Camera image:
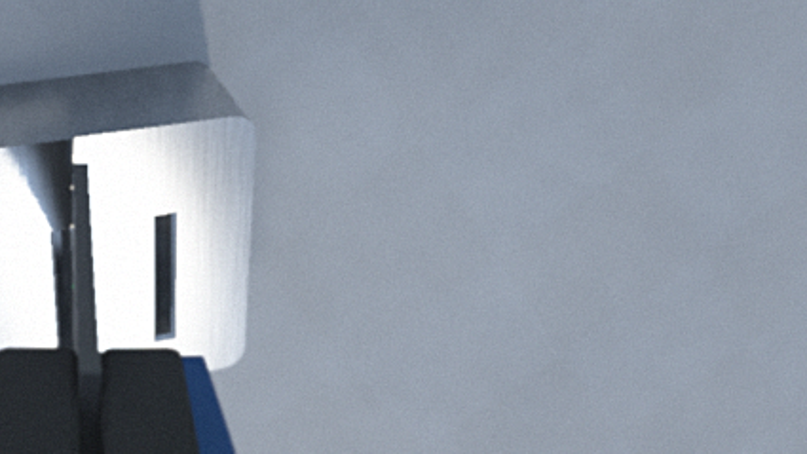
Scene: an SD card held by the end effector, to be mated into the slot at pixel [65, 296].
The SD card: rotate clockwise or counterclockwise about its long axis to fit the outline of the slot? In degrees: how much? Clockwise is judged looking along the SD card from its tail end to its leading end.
3° counterclockwise

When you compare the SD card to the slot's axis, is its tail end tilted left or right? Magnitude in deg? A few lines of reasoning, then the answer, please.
Leading end at [80, 233]
30 mm back along its center line: [88, 444]
If it were straight, that would be at [136, 442]
The difference has a component of 47.6 px left
At about 9.9 px/mm, that's 47.6 / 9.9 = 4.8 mm
Its tail end leans asin(4.8 / 30) = 9° that way, so its leading end points right
Answer: 9° left

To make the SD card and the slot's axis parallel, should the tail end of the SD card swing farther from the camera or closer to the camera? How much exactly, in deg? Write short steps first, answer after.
If it were straight, the SD card would be seen about 43° from end-on
It's seen about 41° from end-on
Its tail end leans 43 - 41 = 2° closer to the camera, so its leading end points farther from the camera
Answer: 2° farther

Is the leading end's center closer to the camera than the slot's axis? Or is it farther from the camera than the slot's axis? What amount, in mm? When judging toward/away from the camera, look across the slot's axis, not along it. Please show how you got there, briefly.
Leading end at [80, 233], slot at [65, 296]
Gap along the axis ≈ 4.6 mm
Pushed straight in, it lands at [74, 211]
Its miss has a component of 79.8 px closer to the camera
Scale that way ≈ 5.15 px/mm
Offset = 79.8 / 5.15 = 15.5 mm
Answer: 15.5 mm closer
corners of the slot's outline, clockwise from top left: [53, 234], [71, 231], [77, 354], [60, 357]
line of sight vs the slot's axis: 47°
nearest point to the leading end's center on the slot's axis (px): [71, 321]
